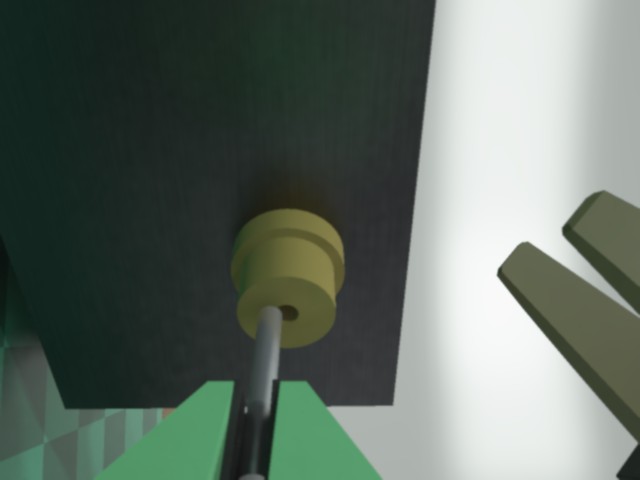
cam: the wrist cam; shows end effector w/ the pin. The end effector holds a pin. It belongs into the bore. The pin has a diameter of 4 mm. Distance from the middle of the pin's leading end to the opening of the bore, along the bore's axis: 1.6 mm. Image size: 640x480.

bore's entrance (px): (286,313)
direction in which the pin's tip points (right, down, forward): [0.00, -0.54, 0.84]
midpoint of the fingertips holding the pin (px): (259,408)
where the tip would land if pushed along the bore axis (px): (270,308)
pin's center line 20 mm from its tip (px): (261,404)
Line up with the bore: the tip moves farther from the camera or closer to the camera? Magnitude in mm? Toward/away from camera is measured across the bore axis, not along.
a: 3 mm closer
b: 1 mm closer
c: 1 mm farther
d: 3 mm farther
c
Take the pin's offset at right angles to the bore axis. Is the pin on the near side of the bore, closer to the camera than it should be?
Yes
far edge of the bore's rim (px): (285,322)
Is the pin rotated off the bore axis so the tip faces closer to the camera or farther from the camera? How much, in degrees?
4° farther
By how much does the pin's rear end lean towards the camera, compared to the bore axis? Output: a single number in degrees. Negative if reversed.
4
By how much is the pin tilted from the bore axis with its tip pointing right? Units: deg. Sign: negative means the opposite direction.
1
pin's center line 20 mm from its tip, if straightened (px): (263,411)
